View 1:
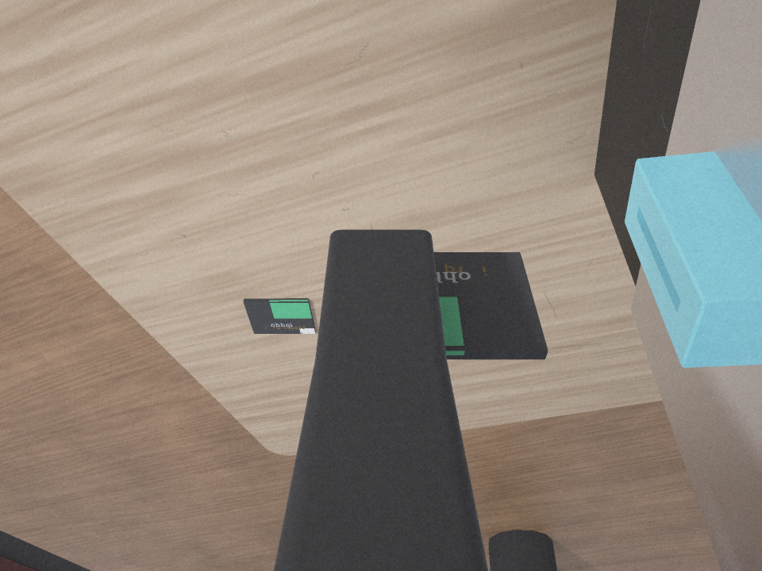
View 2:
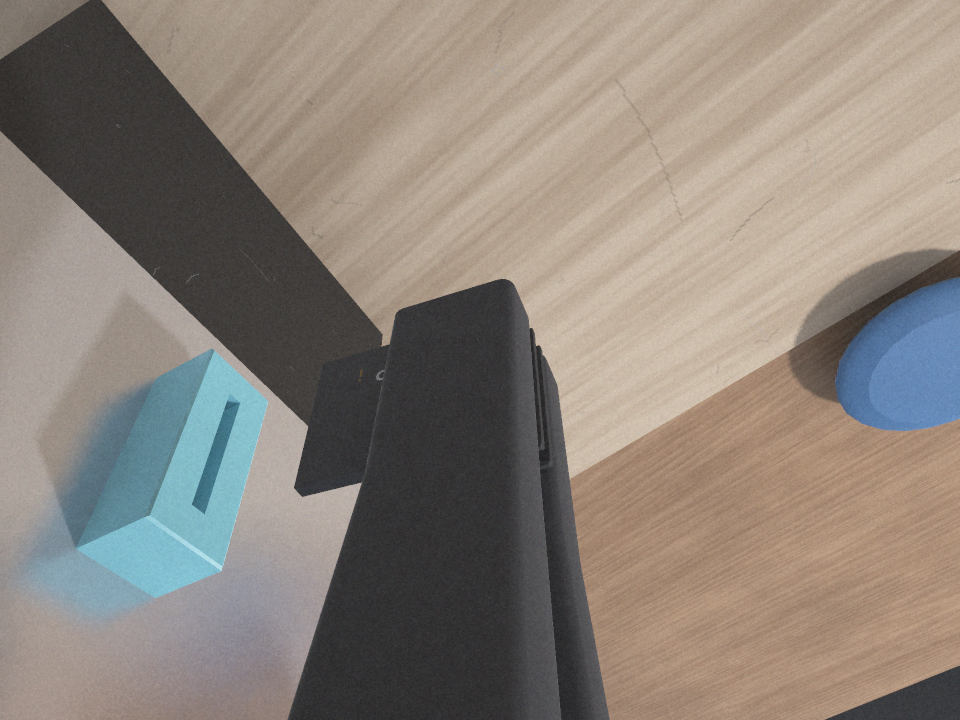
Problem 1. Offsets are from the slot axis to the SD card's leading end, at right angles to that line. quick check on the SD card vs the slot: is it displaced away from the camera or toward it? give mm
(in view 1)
toward the camera, 4 mm

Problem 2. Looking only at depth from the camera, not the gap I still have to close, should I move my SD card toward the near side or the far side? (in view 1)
Toward the far side.

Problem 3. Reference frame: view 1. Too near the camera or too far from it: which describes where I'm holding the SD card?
Too near the camera.

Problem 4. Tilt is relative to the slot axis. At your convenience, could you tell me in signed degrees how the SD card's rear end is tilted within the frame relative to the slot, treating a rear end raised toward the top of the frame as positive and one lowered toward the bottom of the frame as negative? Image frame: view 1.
+4°

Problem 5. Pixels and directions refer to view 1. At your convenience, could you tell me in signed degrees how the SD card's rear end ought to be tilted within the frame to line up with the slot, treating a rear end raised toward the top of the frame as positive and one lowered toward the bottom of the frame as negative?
-4°

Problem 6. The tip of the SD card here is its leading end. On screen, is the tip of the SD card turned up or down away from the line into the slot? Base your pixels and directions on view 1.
down

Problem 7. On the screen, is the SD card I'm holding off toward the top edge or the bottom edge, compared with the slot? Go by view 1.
bottom

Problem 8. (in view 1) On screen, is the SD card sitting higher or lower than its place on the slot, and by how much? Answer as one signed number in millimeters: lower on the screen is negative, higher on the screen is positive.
-7 mm

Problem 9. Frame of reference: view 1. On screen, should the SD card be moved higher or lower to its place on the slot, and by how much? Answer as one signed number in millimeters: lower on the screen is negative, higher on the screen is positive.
+7 mm

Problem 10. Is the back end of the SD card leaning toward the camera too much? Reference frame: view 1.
Yes

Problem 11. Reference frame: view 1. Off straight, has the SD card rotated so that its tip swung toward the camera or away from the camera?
Away from the camera
